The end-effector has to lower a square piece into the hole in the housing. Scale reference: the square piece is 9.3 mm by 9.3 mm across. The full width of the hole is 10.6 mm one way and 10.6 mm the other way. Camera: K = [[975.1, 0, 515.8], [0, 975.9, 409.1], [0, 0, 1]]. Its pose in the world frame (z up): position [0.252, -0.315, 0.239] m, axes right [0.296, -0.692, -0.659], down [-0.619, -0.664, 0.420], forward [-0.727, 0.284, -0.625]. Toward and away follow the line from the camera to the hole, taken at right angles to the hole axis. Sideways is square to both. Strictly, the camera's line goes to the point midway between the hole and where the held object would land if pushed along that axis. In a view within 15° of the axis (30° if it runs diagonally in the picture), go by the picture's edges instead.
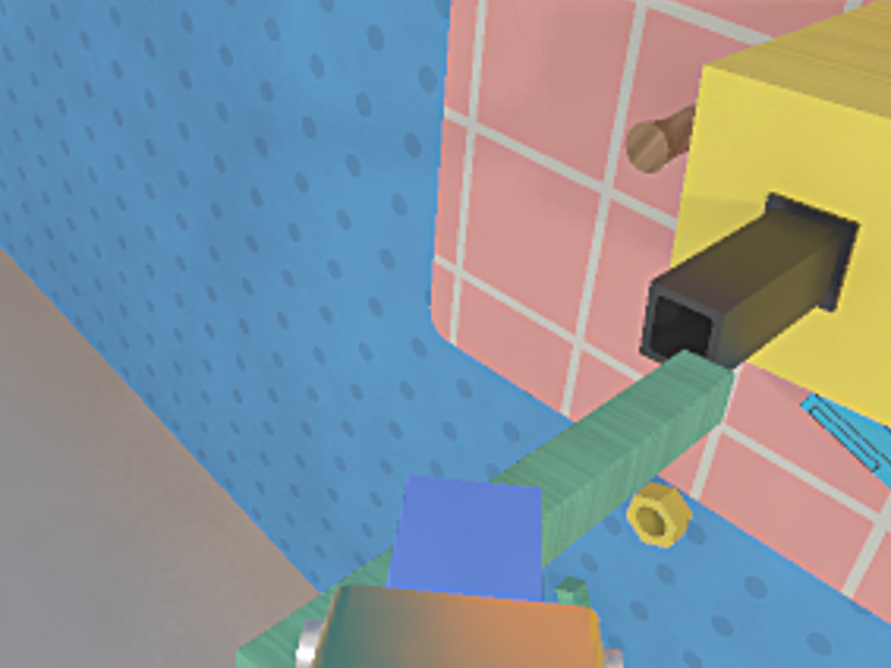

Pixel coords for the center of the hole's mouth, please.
[679, 334]

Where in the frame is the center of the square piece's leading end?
[701, 386]

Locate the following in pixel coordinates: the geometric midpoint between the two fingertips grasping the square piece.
[467, 546]

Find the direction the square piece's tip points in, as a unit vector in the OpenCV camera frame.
[0.62, -0.38, 0.68]

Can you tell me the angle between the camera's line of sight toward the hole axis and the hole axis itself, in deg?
41°

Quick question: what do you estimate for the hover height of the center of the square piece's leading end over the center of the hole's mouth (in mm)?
5.9 mm

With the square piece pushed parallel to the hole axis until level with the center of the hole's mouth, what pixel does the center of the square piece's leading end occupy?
[722, 371]

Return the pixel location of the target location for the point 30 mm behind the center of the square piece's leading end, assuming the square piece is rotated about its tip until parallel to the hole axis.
[581, 476]

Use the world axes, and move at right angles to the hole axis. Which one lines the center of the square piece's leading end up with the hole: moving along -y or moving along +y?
+y

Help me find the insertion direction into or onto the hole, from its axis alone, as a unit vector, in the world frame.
[0.00, 0.00, -1.00]

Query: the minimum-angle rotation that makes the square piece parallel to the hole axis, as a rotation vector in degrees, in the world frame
[-1, -4, 0]

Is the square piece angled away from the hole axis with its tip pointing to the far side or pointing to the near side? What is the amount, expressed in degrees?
Far side, 4°

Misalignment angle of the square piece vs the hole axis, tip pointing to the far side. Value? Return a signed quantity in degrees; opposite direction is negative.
4

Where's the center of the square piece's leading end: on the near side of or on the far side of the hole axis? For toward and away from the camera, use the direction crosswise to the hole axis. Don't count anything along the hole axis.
Near side

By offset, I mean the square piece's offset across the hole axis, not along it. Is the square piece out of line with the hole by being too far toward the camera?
Yes

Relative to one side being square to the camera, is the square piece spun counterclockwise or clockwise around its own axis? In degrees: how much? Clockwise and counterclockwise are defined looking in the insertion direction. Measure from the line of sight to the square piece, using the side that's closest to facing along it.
Counterclockwise, 32°

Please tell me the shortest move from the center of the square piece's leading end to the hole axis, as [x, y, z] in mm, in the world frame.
[0.0, 9.0, 0.0]
